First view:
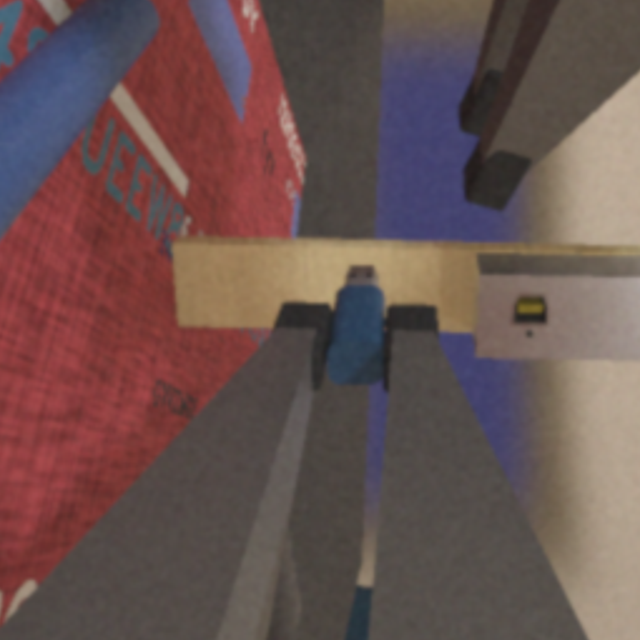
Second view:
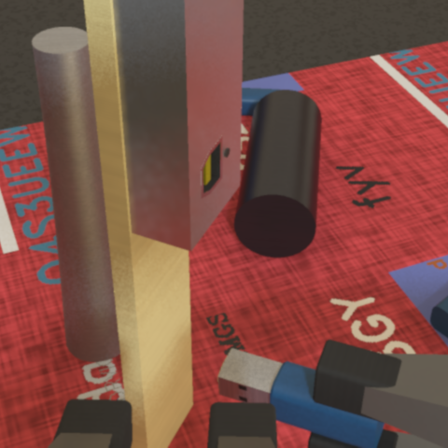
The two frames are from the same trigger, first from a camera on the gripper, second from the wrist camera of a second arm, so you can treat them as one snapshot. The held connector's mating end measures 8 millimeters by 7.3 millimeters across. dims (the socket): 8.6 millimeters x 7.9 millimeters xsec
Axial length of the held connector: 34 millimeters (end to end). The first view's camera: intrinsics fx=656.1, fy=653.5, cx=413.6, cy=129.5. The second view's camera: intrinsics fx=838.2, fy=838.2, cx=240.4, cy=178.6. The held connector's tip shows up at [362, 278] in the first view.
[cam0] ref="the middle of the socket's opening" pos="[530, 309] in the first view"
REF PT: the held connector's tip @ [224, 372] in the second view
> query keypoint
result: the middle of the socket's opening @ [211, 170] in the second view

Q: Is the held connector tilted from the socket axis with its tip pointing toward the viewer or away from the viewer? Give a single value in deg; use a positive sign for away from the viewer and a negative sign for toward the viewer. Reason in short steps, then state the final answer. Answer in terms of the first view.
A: Tip at [362, 278]
30 mm back along its center line: [356, 351]
If it were straight, that would be at [348, 349]
The difference has a component of 2.6 px away from the viewer
At about 4.57 px/mm, that's 2.6 / 4.57 = 0.6 mm
Its back end leans asin(0.6 / 30) = 1° that way, so its tip points toward the viewer
So: -1
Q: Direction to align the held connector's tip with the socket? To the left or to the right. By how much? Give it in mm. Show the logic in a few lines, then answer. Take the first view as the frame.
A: Tip at [362, 278], socket at [530, 309]
Gap along the axis ≈ 8.7 mm
Pushed straight in, it lands at [365, 262]
Its miss has a component of 160.8 px to the left
Scale that way ≈ 3.93 px/mm
Offset = 160.8 / 3.93 = 40.9 mm
So: 40.9 mm right
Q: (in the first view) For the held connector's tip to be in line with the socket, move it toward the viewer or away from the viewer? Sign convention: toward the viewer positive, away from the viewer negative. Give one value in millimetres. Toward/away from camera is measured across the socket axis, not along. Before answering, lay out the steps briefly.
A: The first view: tip at [362, 278], socket at [530, 309]
The second view: tip at [224, 372], socket at [211, 170]
Let g be the gap along the axis, d the offset away from the first view's camera, and s the offset to the right in the first view
s ≈ -40.9 mm
In the first view it looks -17.8 mm out along the axis: 0.51 g + 0.84 d + 0.2 s = -17.8
In the second view it looks 14.2 mm out along the axis: 0.94 g + 0.24 d - 0.25 s = 14.2
Solving: g = 8.5 mm, d = -16.6 mm
So: -16.6
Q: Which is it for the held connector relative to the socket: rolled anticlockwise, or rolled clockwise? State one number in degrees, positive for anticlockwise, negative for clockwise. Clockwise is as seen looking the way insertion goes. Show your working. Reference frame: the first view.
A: Across its tip, its midline runs from [345, 278] to [378, 278]
Matched to the socket, that would run from [345, 278] to [378, 278]
So it's rolled about 0°
So: 0
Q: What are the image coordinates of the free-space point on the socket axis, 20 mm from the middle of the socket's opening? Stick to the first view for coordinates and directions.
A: [545, 354]
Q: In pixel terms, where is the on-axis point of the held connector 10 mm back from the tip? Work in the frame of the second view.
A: [268, 386]
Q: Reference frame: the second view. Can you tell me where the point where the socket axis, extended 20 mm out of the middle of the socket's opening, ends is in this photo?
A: [307, 196]
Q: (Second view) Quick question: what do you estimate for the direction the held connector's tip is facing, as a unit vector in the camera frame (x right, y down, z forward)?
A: [-0.92, -0.21, 0.33]
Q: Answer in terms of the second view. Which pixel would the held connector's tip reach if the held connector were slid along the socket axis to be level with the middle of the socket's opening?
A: [188, 359]
